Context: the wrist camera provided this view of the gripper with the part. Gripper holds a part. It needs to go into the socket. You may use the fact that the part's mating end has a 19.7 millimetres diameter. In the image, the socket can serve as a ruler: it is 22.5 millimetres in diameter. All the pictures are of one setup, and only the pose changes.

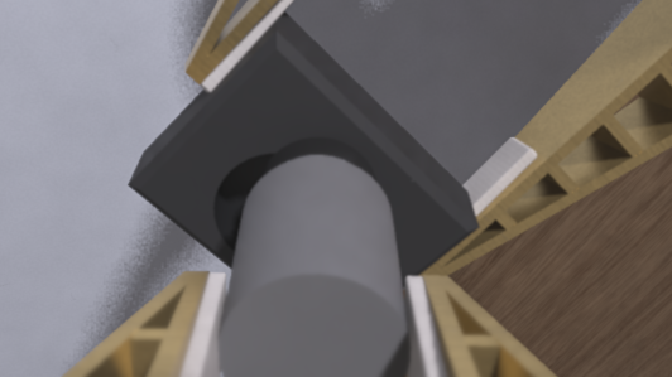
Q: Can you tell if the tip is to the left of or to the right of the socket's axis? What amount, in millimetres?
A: 6.4 mm right

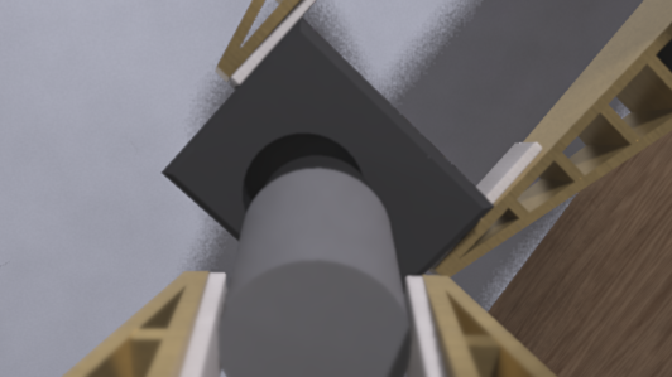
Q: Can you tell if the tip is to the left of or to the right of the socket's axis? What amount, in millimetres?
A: 2.4 mm right

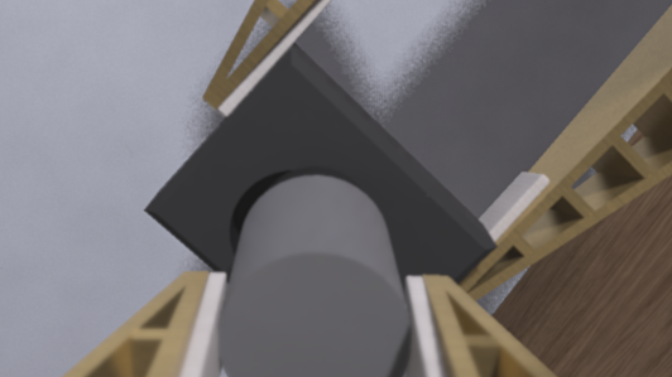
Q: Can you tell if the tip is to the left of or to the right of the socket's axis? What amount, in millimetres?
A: 3.2 mm right

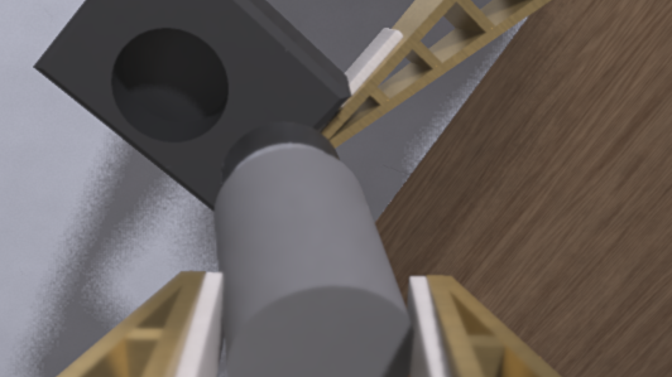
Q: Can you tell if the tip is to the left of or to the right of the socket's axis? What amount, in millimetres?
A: 22.2 mm right

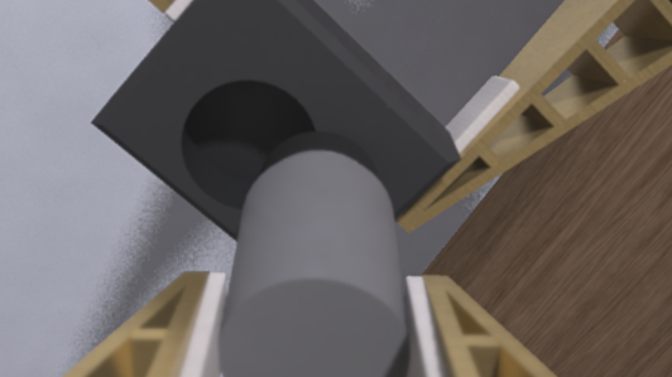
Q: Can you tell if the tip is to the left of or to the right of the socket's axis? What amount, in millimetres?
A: 12.0 mm right
